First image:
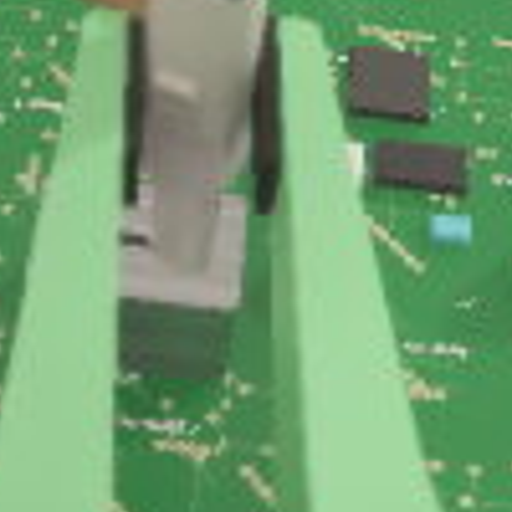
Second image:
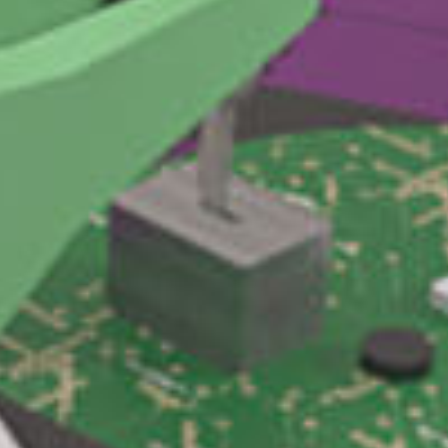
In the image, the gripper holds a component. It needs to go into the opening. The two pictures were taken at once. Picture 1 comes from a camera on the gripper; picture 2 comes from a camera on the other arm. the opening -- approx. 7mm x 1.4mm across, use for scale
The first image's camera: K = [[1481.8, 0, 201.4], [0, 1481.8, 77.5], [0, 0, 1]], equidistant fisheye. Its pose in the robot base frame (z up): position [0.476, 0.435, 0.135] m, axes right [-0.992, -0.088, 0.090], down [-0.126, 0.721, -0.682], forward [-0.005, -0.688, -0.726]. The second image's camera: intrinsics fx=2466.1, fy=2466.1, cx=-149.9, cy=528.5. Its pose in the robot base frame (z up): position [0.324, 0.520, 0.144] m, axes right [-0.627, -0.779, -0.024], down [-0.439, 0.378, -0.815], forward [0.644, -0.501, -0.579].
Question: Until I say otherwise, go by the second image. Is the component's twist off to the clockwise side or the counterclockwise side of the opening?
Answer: clockwise
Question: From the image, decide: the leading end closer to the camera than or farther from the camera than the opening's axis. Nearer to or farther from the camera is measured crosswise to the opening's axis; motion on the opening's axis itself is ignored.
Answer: closer
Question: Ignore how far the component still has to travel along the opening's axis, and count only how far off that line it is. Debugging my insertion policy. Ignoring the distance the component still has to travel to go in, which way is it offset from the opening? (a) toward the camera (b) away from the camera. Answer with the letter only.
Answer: a
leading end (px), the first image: [175, 264]
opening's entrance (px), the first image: [139, 239]
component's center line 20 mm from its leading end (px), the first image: [193, 114]
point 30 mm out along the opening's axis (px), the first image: [161, 14]
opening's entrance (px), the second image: [220, 211]
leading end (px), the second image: [209, 202]
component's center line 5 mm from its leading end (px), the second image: [212, 156]
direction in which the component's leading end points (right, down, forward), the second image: [0.01, 0.83, 0.56]
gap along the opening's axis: 4.5 mm
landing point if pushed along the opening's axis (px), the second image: [206, 241]
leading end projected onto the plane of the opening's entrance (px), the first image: [171, 292]
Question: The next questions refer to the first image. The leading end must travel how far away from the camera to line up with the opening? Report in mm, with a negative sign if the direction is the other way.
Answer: 5.8
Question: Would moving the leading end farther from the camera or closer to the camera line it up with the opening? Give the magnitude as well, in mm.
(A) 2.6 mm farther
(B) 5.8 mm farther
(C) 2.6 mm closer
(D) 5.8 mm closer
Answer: B
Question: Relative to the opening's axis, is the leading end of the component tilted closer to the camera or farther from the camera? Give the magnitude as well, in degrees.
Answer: 1° closer
